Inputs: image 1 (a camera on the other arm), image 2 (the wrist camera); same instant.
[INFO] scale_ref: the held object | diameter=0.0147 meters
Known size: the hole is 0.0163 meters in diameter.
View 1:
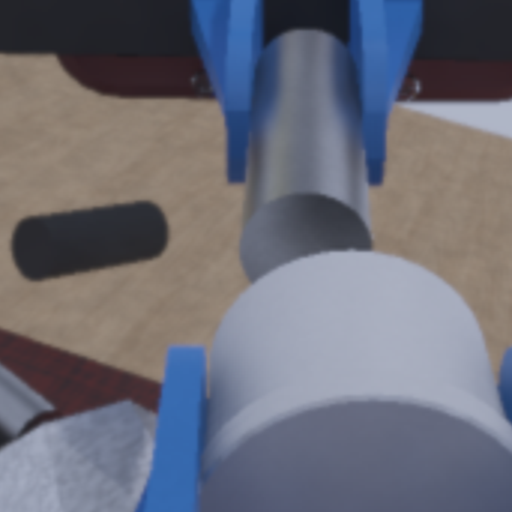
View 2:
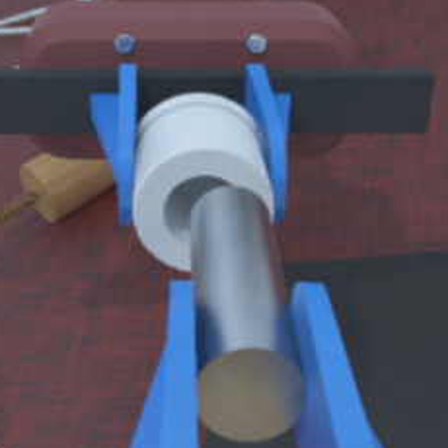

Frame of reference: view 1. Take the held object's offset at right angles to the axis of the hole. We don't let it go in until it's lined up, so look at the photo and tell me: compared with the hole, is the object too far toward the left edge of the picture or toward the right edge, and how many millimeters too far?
Toward the left edge, 3 mm
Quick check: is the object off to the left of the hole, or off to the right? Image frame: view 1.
It's off to the left.
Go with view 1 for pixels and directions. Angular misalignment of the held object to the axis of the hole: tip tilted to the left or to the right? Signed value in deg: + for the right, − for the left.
-2
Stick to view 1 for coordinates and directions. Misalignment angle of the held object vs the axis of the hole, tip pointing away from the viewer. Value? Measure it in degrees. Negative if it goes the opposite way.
+1
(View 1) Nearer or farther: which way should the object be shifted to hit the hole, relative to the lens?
Farther
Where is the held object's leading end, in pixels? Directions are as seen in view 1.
(306, 251)
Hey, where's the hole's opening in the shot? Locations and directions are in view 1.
(347, 369)
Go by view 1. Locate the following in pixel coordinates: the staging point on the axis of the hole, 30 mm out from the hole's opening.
(331, 227)
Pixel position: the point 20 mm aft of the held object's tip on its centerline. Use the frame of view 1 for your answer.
(306, 168)
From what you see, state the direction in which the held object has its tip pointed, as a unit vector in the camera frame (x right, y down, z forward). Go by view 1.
[-0.05, 0.42, -0.91]
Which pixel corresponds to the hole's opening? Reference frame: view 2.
(204, 212)
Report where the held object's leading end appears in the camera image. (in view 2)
(230, 222)
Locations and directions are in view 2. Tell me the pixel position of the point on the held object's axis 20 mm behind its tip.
(236, 281)
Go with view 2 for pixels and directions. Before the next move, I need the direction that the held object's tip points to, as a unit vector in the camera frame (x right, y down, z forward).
[0.01, -0.35, 0.94]
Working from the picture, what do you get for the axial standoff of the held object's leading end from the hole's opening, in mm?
14
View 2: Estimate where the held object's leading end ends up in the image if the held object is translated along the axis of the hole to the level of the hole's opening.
(223, 187)
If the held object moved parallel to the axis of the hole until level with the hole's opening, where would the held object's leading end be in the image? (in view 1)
(311, 323)
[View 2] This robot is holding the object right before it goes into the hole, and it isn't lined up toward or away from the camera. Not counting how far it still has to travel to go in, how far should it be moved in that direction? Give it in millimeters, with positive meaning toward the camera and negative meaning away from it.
-5 mm
